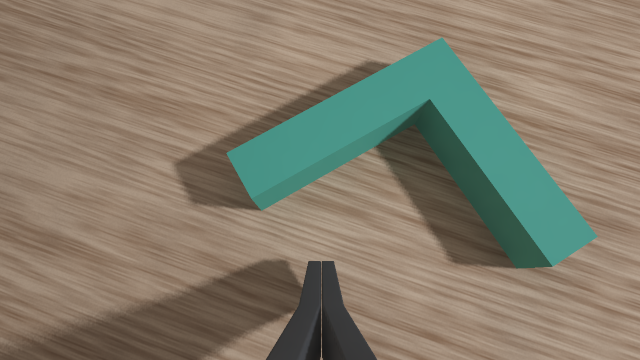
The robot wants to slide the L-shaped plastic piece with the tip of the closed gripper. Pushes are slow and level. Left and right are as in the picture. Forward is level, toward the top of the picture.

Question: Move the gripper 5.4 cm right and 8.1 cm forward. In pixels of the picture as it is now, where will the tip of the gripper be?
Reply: [443, 90]

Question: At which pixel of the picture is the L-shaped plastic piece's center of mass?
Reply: [410, 145]

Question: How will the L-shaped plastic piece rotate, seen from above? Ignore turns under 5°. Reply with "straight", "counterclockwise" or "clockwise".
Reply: straight
